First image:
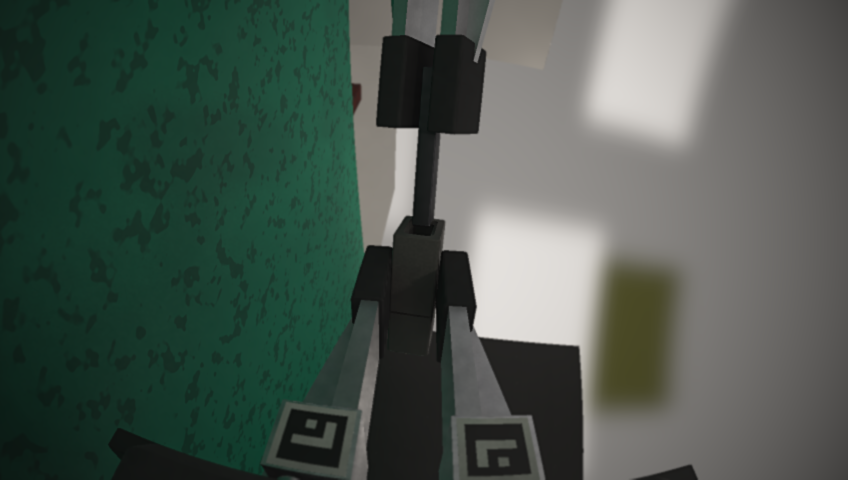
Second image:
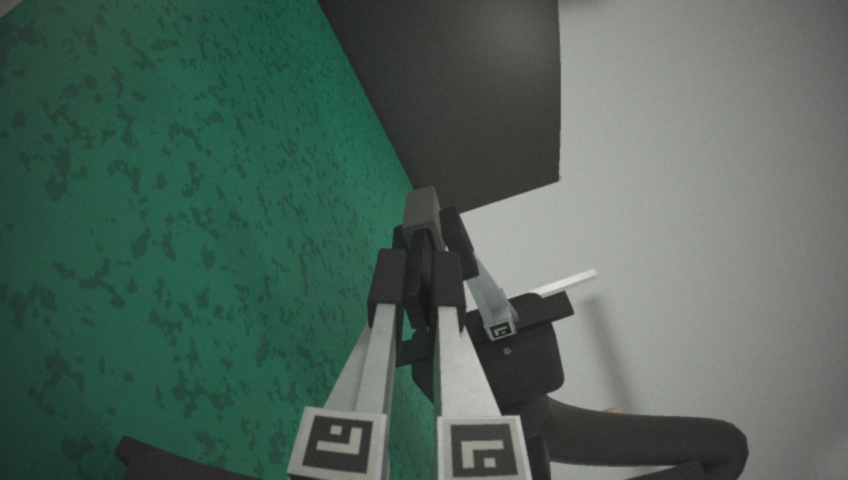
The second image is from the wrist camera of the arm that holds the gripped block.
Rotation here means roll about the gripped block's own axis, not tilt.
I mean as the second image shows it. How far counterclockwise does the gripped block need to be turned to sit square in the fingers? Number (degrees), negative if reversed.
-16.5
